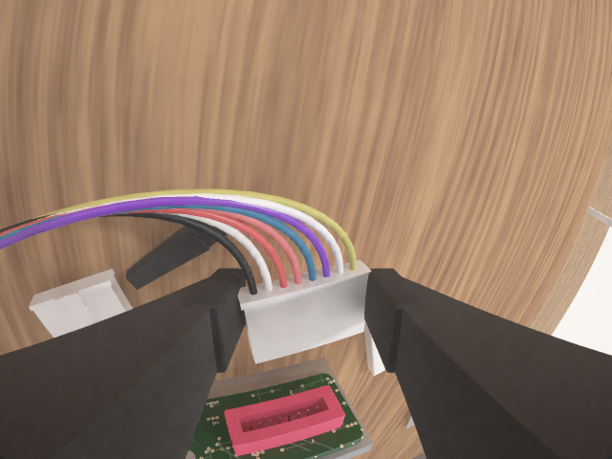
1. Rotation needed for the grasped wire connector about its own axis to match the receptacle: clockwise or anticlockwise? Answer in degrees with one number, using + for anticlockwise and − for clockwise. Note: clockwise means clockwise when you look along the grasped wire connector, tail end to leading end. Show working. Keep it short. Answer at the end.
Across its leading end, its midline runs from (253, 356) to (358, 326)
Matched to the receptacle, that would run from (253, 357) to (358, 325)
So it's rolled about 1° clockwise
Final answer: +1
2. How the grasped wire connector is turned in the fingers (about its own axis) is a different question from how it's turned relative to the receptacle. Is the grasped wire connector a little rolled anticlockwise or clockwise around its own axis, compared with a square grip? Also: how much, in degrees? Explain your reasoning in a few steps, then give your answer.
Across its leading end, its midline runs from (253, 356) to (358, 326)
Square in the fingers, that would run from (251, 342) to (365, 339)
So it's rolled about 21° anticlockwise
Final answer: 21 degrees anticlockwise
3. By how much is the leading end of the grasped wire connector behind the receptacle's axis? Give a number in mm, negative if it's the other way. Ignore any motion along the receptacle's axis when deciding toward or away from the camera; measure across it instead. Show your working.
Leading end at (308, 342), receptacle at (284, 414)
Gap along the axis ≈ 43.8 mm
Pushed straight in, it lands at (300, 408)
Its miss has a component of 7.5 px away from the viewer
Scale that way ≈ 2.0 px/mm
Offset = 7.5 / 2.0 = 3.8 mm
Final answer: +3.8
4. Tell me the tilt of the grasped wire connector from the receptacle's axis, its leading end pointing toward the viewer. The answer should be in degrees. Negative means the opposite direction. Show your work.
If it were straight, the grasped wire connector would be seen about 42° from end-on
It's seen about 44° from end-on
Its tail end leans 44 - 42 = 2° away from the viewer, so its leading end points toward the viewer
Final answer: +2
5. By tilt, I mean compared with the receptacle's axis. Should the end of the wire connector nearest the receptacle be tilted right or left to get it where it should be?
left
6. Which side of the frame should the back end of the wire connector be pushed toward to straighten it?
Right
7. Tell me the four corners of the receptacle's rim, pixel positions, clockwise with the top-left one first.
(238, 418), (322, 396), (329, 409), (243, 432)
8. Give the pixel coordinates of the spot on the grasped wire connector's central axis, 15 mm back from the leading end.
(306, 306)
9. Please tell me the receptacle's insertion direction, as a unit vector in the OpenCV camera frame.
[-0.07, 0.88, 0.46]
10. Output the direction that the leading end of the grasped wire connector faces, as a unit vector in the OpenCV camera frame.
[0.04, 0.90, 0.43]
